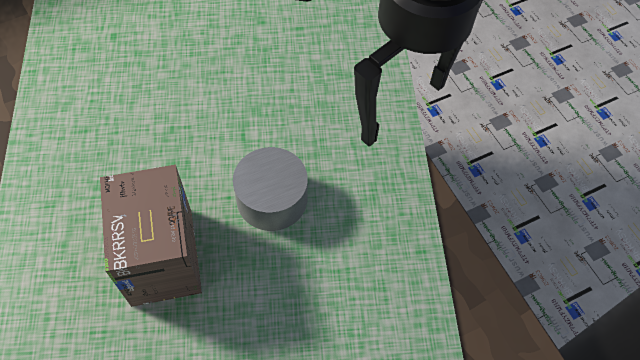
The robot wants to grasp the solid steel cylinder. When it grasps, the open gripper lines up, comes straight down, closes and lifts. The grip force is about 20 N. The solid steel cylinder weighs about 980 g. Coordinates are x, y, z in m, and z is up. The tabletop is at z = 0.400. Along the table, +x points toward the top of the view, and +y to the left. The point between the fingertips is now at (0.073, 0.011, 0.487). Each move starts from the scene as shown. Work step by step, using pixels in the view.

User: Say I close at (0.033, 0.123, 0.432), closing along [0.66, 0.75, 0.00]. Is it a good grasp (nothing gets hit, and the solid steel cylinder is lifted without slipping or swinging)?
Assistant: Open fingertips: (240, 160) and (302, 209)
Their height above the table: 0.032 m
Way in: clear.
The fingers overlap it by 0.005 m from their tips.
Width at the pads: 0.065 m
Once gripped, the pads press on it head-on.
Weight: about 980 g
Center of mass: (271, 189), 0.003 m horizontally from the middle of where it's gripped
The pads can hold that.
Answer: Yes.

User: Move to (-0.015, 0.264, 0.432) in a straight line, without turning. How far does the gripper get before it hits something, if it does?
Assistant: Path of the gripper's tip: (403, 111) to (100, 232)
Height above the table: 0.087 m to 0.032 m
After 0.153 m, a finger hits the box at (179, 196).
Answer: About 0.153 m
